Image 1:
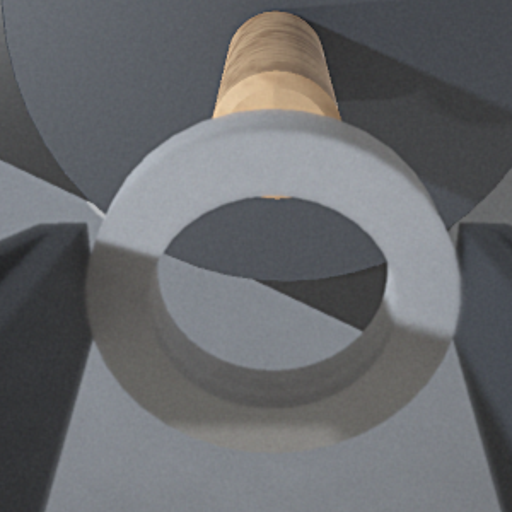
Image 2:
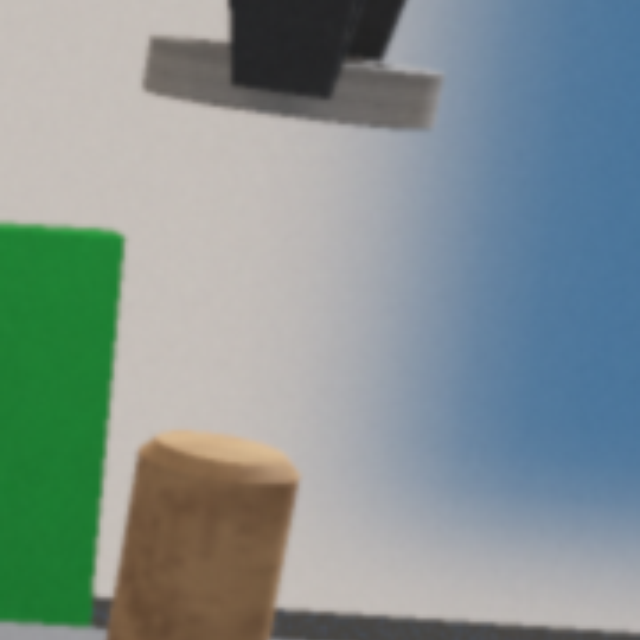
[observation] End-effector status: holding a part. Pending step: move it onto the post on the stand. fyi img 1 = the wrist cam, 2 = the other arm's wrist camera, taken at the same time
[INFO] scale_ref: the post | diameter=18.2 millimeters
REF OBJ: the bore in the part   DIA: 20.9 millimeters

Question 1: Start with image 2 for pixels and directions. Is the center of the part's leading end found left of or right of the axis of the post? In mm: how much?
0 mm
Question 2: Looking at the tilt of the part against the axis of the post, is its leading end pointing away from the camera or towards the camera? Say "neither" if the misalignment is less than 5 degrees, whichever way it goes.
neither
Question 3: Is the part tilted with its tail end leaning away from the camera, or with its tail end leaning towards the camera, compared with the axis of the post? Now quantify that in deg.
0 degrees
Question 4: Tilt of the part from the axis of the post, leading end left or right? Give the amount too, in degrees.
0 degrees
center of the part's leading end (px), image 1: [273, 276]
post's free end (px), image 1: [276, 141]
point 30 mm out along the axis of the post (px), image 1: [278, 239]
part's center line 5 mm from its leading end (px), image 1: [272, 304]
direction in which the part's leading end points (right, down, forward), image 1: [0.00, -0.46, 0.89]
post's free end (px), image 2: [221, 447]
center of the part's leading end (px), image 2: [285, 108]
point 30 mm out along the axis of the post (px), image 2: [269, 182]
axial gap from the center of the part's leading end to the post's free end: 38 mm
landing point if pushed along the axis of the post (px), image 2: [224, 446]
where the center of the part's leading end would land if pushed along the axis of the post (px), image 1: [273, 139]
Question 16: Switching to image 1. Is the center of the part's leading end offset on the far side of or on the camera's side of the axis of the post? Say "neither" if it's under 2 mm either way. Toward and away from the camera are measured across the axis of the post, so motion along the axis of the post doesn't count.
neither
